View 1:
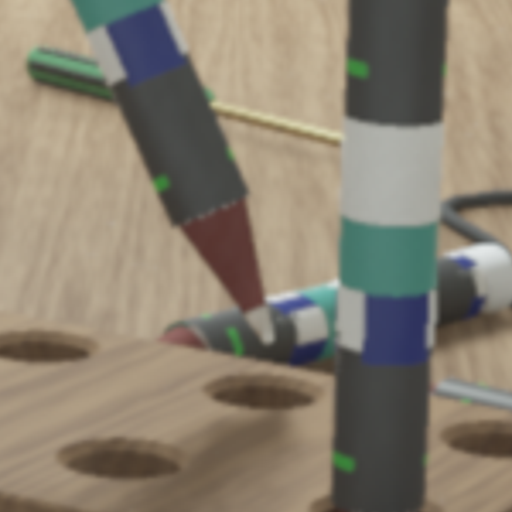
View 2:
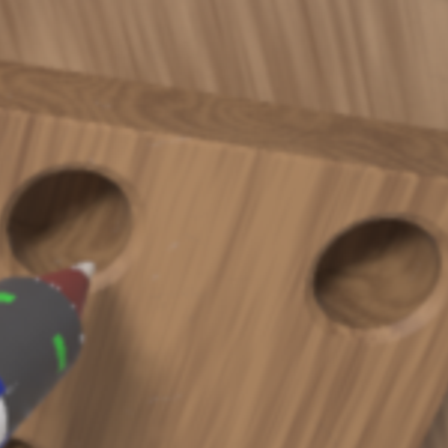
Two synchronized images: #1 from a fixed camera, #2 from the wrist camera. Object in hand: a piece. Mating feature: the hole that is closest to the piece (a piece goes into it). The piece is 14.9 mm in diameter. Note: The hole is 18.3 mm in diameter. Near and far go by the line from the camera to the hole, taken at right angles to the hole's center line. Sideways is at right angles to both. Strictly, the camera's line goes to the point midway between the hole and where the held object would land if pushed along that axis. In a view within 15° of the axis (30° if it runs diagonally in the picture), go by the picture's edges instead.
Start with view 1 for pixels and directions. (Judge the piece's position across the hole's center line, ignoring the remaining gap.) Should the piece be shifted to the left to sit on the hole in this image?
Yes
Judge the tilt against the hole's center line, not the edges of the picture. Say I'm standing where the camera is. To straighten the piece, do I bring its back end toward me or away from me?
Toward
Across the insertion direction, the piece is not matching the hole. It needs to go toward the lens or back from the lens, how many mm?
Back from the lens, 1.6 mm.
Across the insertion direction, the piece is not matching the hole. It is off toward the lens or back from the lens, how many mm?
Toward the lens, 1.6 mm.
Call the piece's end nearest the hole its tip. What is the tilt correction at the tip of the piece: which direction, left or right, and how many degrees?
Left, 26°
